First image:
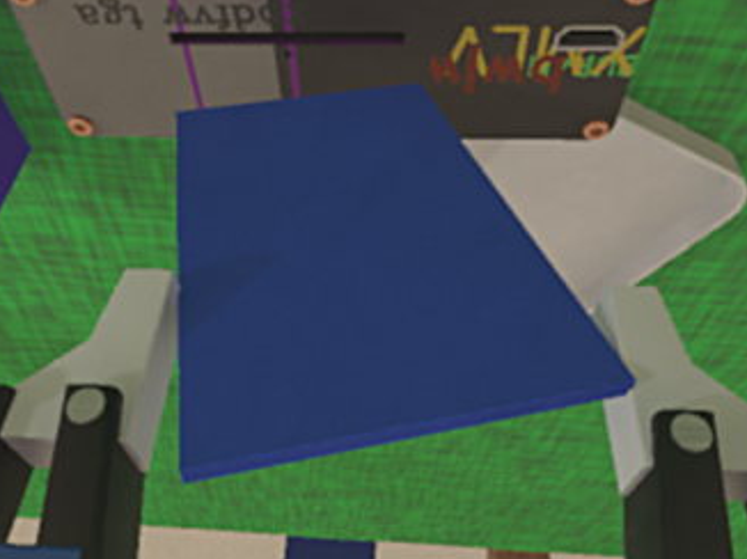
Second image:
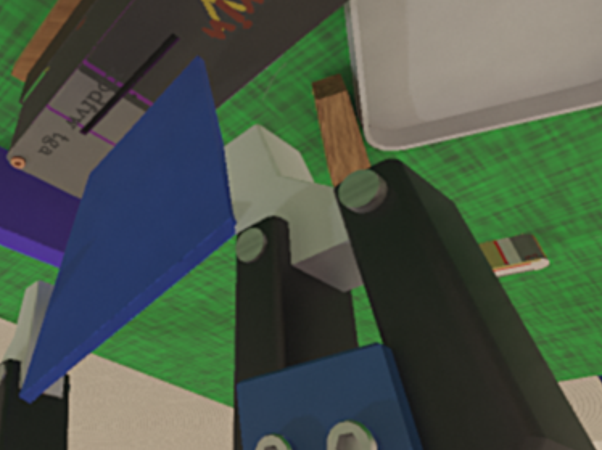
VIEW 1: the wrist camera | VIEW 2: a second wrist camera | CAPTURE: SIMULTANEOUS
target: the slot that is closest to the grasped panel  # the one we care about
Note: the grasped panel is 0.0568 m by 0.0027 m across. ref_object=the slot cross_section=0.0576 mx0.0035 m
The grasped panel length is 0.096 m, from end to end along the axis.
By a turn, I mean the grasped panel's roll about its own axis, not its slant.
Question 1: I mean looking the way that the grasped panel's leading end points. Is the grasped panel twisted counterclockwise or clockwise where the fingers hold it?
counterclockwise
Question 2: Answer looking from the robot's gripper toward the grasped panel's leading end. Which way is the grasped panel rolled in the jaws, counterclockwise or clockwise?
counterclockwise
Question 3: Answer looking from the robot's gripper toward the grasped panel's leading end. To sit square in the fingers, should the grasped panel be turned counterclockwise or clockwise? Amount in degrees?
clockwise, 2°
